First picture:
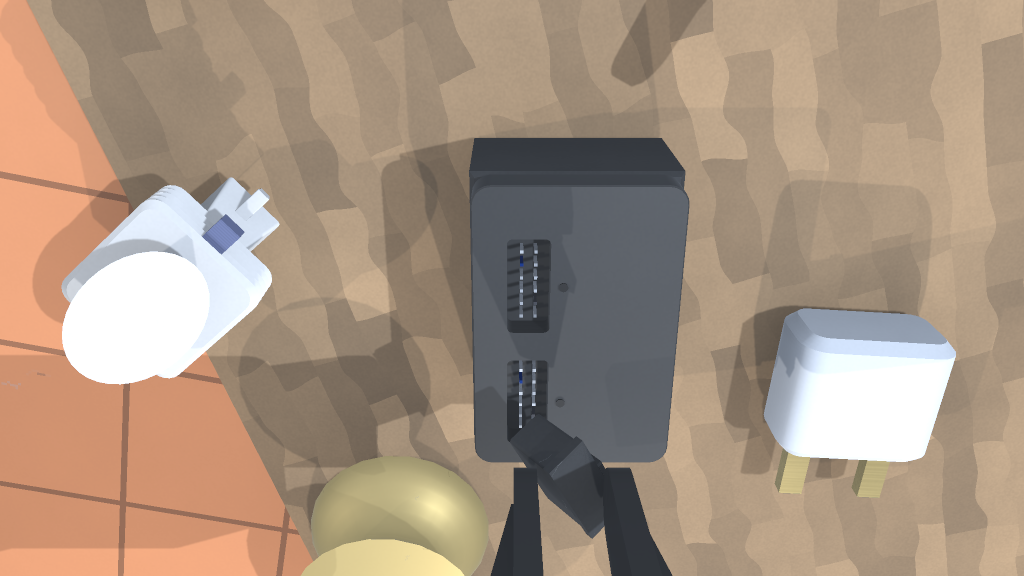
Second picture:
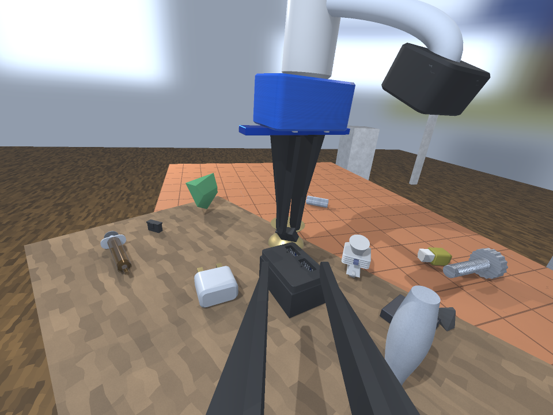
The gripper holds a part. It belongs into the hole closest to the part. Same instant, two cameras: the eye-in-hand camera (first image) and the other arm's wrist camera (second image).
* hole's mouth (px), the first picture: (527, 402)
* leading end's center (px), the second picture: (289, 237)

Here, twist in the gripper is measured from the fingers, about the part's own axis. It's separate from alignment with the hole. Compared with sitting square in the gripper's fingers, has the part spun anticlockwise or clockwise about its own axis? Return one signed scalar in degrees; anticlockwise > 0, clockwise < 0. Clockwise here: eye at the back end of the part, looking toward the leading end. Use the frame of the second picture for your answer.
30

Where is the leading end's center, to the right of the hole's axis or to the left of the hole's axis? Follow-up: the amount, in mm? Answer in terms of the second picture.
4.5 mm left

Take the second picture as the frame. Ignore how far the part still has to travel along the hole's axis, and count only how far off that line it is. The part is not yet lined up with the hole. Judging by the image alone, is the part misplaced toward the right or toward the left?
Toward the left
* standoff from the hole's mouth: 15.7 mm
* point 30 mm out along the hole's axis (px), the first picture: (530, 485)
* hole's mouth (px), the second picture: (292, 250)
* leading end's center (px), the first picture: (543, 457)

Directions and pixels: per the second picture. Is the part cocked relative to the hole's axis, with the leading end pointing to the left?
no

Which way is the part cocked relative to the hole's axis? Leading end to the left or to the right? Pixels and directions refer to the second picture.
right
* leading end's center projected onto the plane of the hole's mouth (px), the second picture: (288, 249)
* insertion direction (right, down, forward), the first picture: [0.00, -0.40, 0.92]
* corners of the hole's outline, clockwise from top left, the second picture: (284, 246), (290, 245), (301, 254), (294, 256)
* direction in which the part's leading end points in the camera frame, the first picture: [-0.55, -0.29, 0.78]

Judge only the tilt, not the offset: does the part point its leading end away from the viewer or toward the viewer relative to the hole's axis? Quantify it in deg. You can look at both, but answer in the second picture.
24 degrees away

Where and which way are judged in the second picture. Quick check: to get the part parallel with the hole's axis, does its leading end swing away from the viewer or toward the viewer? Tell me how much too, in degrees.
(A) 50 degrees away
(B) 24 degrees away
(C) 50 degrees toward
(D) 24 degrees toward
D
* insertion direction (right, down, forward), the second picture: [-0.06, 0.92, 0.40]
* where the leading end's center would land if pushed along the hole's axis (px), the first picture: (540, 416)

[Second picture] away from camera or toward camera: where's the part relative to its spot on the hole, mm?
away from camera, 1.1 mm
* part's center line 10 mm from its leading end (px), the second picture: (286, 232)
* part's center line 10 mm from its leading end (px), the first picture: (572, 479)

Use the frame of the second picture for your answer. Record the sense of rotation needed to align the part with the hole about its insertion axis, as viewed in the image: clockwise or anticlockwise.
clockwise

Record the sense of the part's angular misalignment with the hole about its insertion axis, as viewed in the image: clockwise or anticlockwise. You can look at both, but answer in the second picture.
anticlockwise
